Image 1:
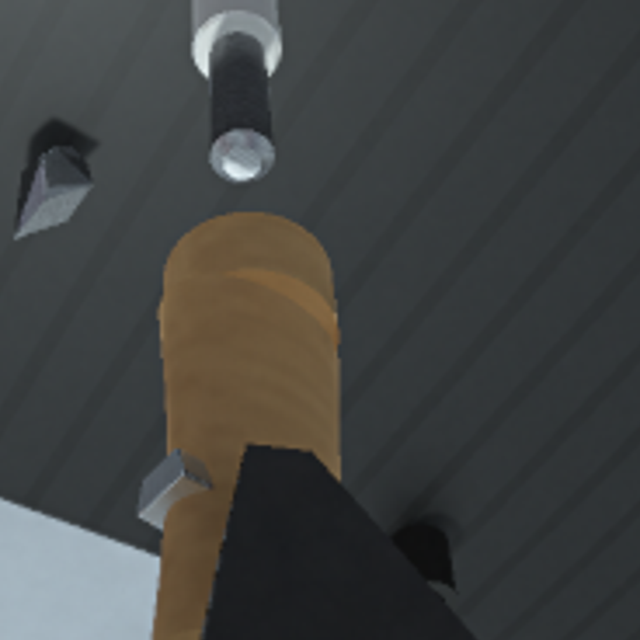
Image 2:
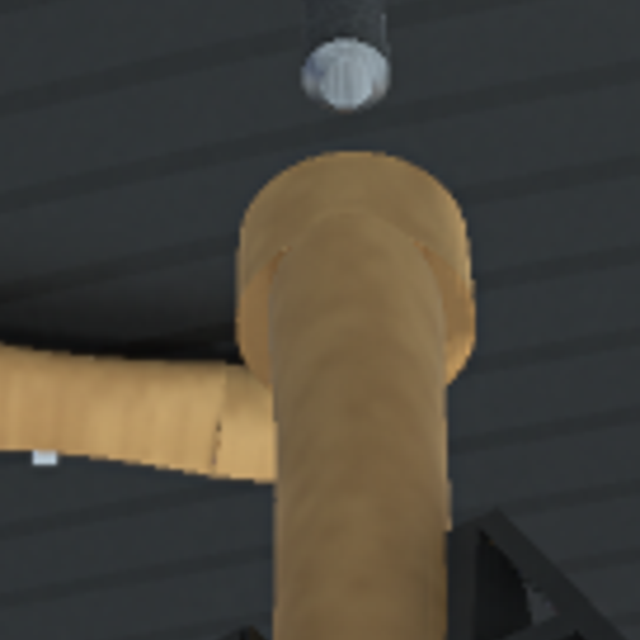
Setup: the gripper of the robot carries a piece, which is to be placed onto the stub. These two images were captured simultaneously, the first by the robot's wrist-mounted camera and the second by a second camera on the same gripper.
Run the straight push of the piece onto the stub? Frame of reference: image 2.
Yes. It's lined up and straight, so push it straight on.
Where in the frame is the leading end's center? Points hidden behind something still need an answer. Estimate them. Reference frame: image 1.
[247, 279]
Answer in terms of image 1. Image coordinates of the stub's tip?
[242, 163]
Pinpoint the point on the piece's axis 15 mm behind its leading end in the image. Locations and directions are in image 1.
[251, 366]
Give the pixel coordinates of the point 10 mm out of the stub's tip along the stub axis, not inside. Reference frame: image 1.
[244, 207]
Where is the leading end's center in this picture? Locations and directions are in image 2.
[353, 244]
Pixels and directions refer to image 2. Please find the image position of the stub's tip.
[346, 86]
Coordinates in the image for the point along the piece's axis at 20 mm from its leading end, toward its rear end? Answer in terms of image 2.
[359, 406]
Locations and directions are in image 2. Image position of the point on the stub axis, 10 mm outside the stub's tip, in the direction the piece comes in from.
[349, 146]
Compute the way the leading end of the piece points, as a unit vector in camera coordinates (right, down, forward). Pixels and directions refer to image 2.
[0.00, -0.75, 0.66]
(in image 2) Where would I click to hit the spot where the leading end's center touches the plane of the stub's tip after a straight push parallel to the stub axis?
[346, 86]
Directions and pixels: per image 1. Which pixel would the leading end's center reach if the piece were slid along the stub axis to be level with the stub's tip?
[242, 163]
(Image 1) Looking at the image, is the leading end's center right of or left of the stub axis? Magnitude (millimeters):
0.0 mm
